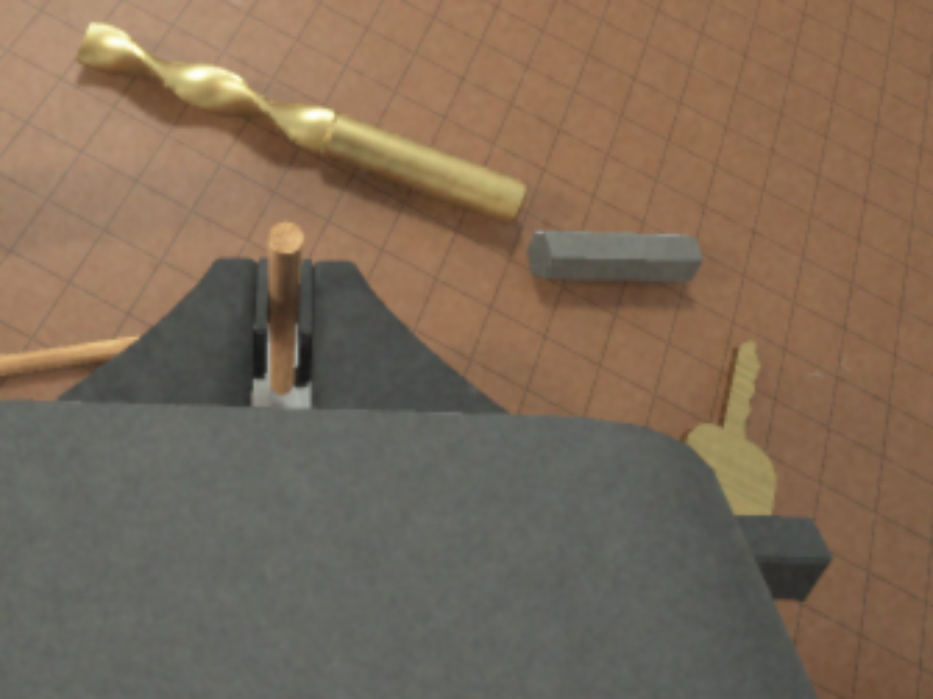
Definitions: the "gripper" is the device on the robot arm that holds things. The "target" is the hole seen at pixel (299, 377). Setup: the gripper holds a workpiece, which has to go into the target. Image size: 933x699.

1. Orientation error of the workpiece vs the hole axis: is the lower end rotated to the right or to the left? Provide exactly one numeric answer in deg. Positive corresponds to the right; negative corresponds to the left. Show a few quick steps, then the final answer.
Lower end at [281, 383]
50 mm back along its center line: [284, 288]
If it were straight, that would be at [350, 294]
The difference has a component of 65.0 px to the left
At about 6.72 px/mm, that's 65.0 / 6.72 = 9.7 mm
Its rear end leans asin(9.7 / 50) = 11° that way, so its lower end points to the right
=> 11
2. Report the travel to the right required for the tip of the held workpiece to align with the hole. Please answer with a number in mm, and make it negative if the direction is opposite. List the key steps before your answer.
Lower end at [281, 383], hole at [299, 377]
Gap along the axis ≈ 5.1 mm
Pushed straight in, it lands at [276, 390]
Its miss has a component of 23.3 px to the left
Scale that way ≈ 4.85 px/mm
Offset = 23.3 / 4.85 = 4.8 mm
=> 4.8
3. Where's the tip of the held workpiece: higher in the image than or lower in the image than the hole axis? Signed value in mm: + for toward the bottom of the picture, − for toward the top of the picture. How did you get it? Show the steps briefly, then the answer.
Lower end at [281, 383], hole at [299, 377]
Gap along the axis ≈ 5.1 mm
Pushed straight in, it lands at [276, 390]
Its miss has a component of 14.3 px toward the bottom of the picture
Scale that way ≈ 4.85 px/mm
Offset = 14.3 / 4.85 = 2.9 mm
=> 2.9
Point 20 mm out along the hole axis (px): [323, 348]
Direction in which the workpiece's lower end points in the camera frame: [-0.01, 0.43, 0.90]
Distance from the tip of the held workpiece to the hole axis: 5.6 mm
